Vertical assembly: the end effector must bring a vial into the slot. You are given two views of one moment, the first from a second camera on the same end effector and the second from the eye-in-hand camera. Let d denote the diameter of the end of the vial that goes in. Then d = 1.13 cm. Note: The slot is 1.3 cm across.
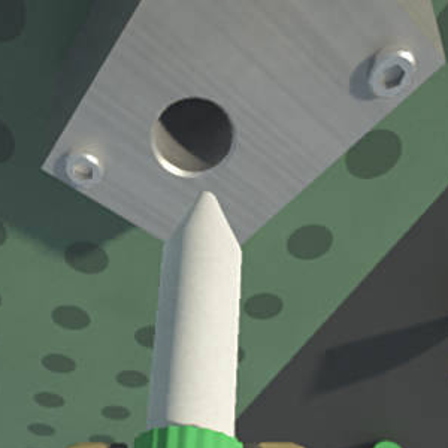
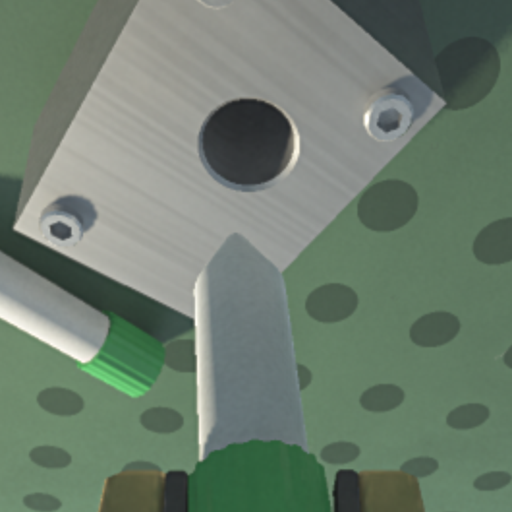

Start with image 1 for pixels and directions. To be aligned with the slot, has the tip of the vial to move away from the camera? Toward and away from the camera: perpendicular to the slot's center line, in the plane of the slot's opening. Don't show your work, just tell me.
Yes
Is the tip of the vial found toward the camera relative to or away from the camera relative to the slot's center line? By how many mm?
Toward, 2.5 mm
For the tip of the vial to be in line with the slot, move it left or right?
Left
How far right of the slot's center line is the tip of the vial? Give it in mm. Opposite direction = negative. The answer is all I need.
2.1
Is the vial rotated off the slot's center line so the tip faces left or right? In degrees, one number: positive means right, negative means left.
2
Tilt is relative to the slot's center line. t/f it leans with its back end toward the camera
false
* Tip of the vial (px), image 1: x=205, y=198
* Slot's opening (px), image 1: x=193, y=140
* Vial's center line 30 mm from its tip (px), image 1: x=193, y=377
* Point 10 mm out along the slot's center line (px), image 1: x=192, y=183
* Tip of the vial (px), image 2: x=235, y=242
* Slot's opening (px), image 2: x=248, y=147
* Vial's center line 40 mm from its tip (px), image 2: x=256, y=484
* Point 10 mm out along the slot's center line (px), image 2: x=250, y=193
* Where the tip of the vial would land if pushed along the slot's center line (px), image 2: x=234, y=164
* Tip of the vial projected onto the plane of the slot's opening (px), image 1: x=206, y=125
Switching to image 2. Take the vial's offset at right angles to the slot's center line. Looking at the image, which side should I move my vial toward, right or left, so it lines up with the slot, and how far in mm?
Right, 2.1 mm
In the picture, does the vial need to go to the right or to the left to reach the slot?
It needs to go to the right.
